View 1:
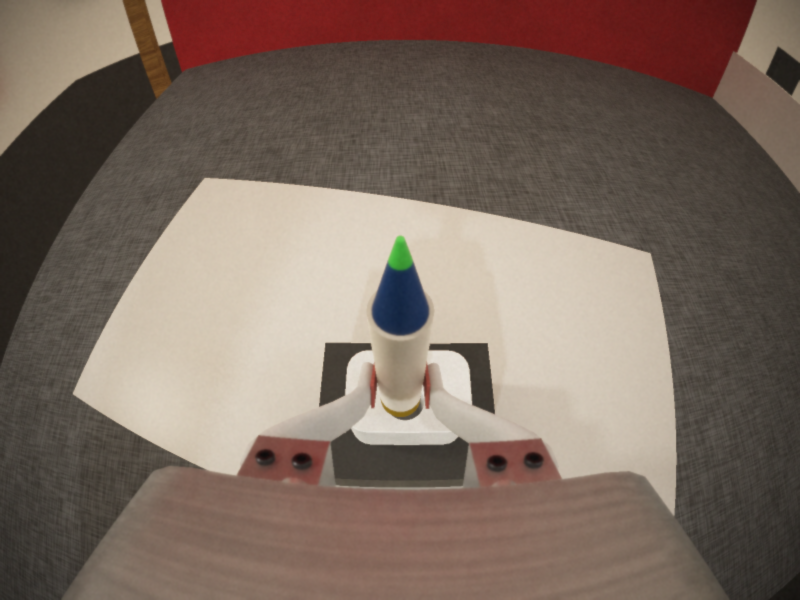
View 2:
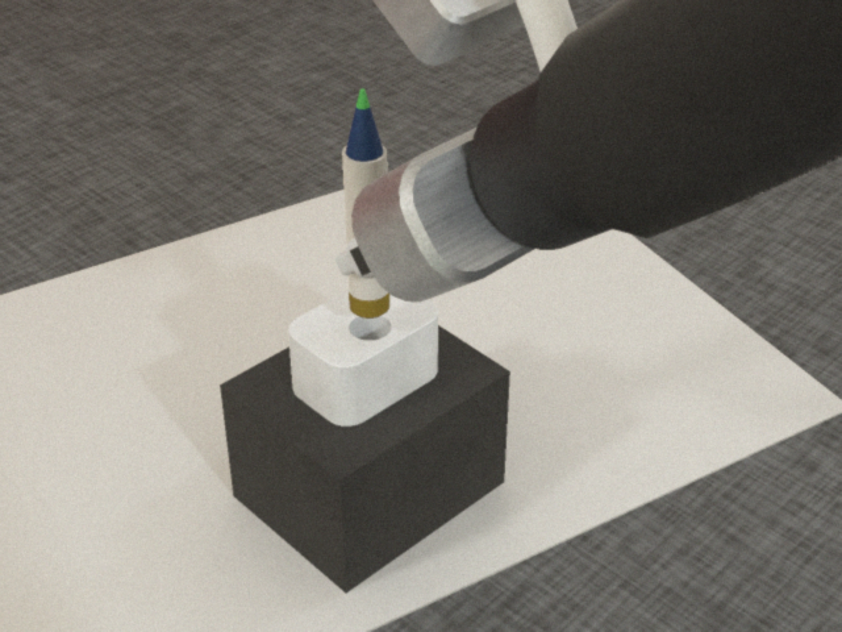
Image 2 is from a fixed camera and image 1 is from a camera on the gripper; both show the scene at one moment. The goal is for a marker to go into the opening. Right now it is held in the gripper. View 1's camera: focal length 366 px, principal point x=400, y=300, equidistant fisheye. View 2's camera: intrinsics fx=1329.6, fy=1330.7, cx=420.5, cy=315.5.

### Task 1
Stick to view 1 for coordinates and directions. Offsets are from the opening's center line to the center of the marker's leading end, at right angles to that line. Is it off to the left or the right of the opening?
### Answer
left
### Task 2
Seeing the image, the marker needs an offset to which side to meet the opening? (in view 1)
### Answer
The right
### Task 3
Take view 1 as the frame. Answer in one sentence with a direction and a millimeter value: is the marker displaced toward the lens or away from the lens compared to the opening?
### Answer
It is displaced 2.6 mm toward the lens.
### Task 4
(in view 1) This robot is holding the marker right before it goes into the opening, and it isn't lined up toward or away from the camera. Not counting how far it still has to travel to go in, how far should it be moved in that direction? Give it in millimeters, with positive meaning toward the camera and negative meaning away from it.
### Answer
-2.6 mm
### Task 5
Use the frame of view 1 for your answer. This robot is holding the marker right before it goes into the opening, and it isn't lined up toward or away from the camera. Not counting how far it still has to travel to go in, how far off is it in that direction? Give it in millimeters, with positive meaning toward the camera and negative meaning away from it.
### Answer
+2.6 mm
